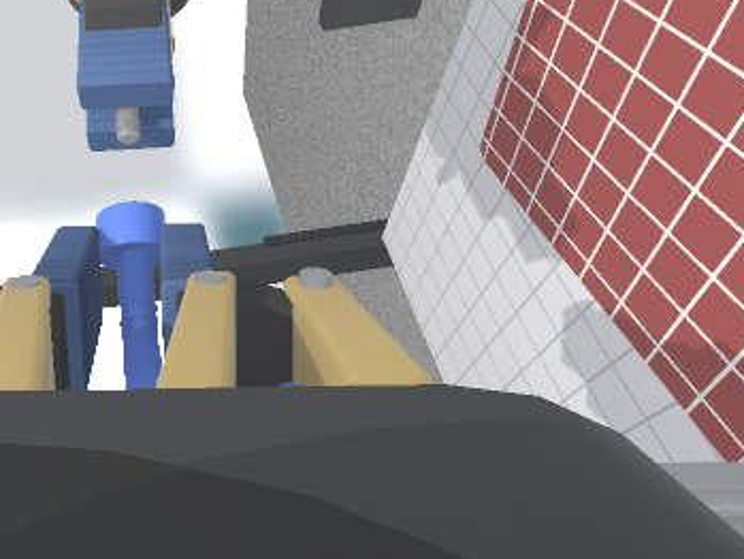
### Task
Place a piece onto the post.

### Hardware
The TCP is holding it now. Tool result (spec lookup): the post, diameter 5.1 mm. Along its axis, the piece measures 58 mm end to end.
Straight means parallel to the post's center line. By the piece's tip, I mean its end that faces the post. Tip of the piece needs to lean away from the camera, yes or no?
Yes

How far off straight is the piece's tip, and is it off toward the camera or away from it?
4°, toward the camera

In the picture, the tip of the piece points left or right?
left

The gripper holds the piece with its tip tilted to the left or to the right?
The tip is tilted to the left.

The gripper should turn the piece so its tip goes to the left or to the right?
So the tip goes to the right.

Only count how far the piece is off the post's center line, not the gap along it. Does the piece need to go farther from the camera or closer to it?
Closer to the camera, by 2.9 mm.

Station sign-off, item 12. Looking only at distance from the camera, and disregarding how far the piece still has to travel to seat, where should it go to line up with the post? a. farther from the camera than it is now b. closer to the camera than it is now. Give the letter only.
b

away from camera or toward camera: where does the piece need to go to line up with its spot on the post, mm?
toward camera, 2.9 mm
